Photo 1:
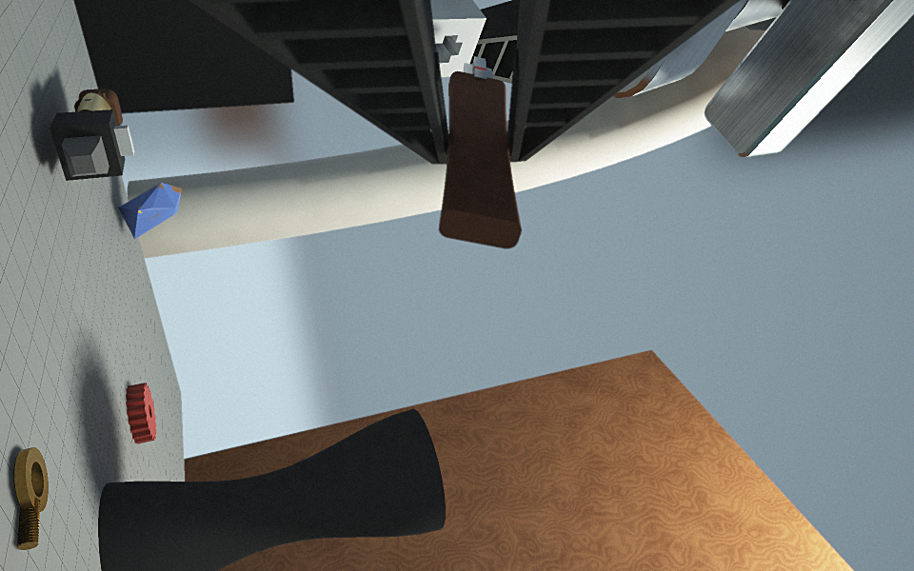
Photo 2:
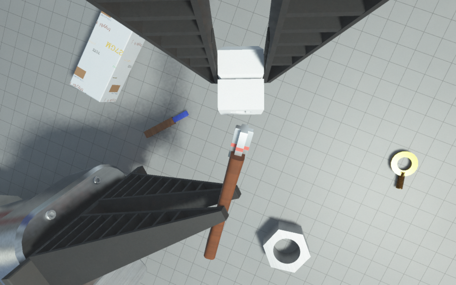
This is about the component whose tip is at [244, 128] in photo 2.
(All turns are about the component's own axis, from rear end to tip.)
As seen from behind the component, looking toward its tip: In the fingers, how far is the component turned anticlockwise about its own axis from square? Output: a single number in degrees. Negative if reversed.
-15

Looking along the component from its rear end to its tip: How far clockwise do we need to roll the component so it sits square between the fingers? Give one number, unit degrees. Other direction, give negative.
-15

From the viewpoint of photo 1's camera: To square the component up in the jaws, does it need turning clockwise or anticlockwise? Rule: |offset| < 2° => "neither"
anticlockwise
